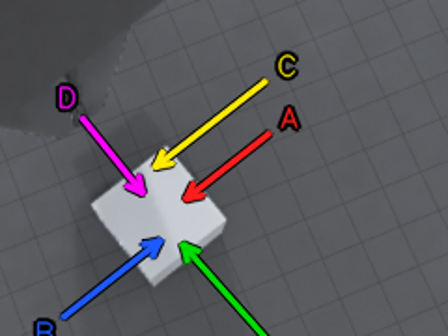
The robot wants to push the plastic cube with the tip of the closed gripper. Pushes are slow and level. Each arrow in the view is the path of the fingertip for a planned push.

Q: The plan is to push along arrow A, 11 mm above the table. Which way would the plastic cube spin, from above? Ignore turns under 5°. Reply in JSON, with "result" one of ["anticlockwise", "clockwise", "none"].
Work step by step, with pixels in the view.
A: The push goes from (268, 133) to (186, 198).
In the view, it goes mostly left.
The center of mass is at (159, 219).
The push's line passes through the center of mass.
Pushing left, through the center of mass, slides it with almost no turn.
Answer: {"result": "none"}
